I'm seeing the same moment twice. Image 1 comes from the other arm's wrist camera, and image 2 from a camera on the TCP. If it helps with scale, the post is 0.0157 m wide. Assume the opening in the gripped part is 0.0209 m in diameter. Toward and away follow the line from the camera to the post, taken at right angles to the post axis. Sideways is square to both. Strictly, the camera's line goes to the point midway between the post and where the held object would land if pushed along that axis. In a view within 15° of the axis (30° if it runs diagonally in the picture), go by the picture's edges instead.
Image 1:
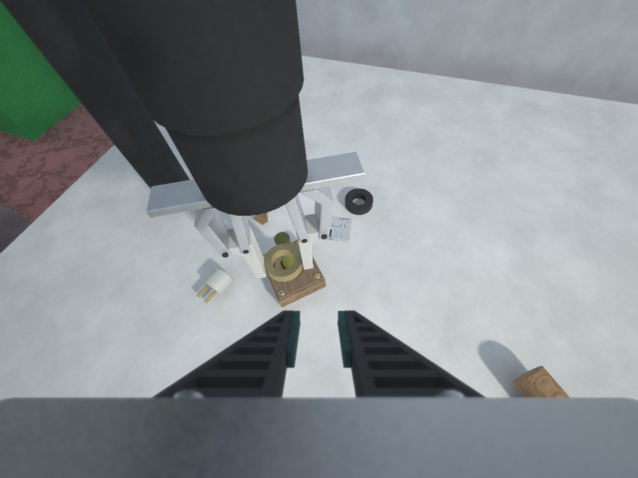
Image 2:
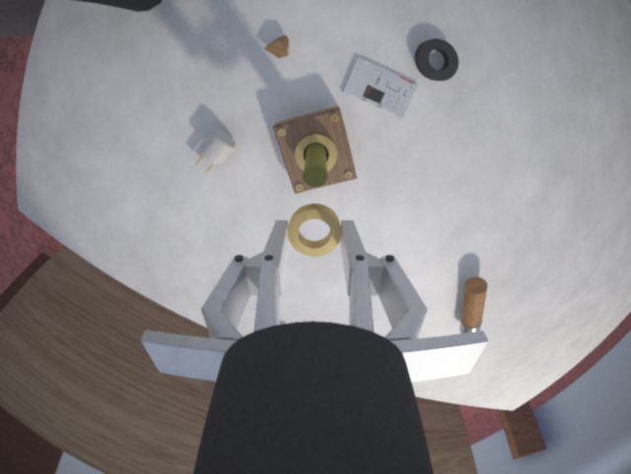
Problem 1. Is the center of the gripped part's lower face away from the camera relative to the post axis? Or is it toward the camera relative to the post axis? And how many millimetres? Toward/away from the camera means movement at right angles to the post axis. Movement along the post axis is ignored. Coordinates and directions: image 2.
33.2 mm away

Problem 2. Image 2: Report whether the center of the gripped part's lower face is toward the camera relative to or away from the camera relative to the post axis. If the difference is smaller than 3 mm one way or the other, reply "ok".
Away
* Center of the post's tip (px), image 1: [281, 237]
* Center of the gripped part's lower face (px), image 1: [284, 265]
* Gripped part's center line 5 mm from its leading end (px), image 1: [283, 262]
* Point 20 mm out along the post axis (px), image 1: [278, 226]
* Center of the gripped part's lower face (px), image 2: [314, 227]
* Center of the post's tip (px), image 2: [315, 176]
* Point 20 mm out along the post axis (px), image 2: [314, 188]
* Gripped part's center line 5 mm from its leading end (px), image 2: [314, 230]
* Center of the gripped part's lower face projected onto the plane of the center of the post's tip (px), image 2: [314, 223]
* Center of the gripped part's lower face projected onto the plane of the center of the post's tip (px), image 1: [285, 267]

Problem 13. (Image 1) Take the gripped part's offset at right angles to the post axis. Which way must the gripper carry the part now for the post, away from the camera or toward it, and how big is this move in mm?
Away from the camera, 32.7 mm.

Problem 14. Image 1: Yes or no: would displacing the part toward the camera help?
No
